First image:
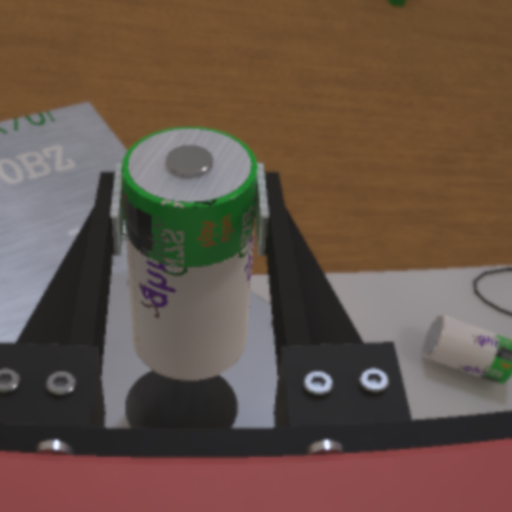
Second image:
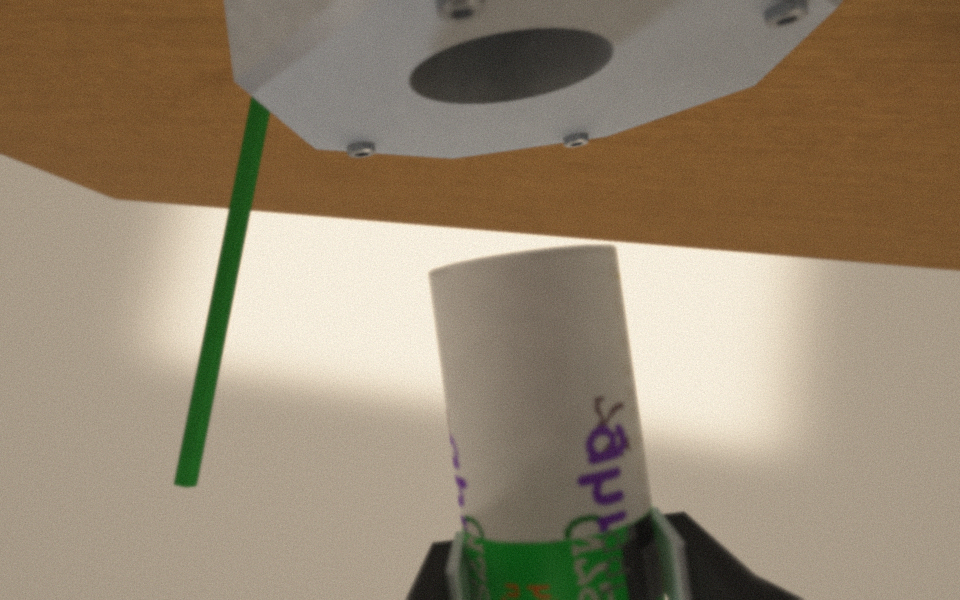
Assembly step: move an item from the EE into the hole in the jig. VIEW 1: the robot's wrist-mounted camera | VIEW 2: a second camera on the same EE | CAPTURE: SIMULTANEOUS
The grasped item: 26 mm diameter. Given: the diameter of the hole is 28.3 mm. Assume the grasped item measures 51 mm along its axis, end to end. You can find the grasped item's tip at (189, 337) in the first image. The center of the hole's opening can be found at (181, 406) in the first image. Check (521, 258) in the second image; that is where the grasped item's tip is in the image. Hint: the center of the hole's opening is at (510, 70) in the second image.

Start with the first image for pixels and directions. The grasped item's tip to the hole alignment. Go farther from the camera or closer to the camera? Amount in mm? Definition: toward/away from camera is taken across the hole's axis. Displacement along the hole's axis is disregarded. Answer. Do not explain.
Closer, 0.4 mm
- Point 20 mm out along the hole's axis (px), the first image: (180, 355)
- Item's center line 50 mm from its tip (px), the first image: (189, 163)
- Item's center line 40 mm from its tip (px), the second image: (560, 548)
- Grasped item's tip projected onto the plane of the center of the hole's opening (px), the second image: (496, 74)
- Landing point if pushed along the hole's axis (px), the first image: (189, 404)
